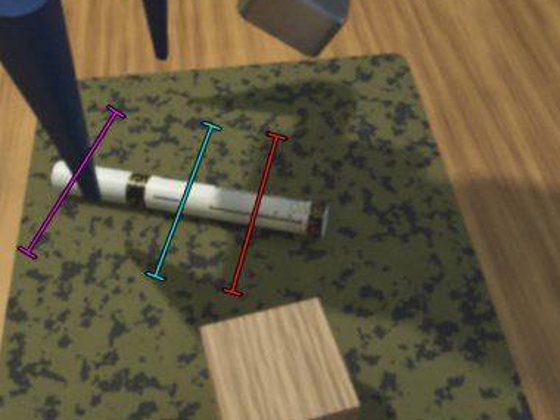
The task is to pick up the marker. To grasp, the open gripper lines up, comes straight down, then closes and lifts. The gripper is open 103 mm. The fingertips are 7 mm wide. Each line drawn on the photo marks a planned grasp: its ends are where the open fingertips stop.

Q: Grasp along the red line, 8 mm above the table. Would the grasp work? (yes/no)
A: yes
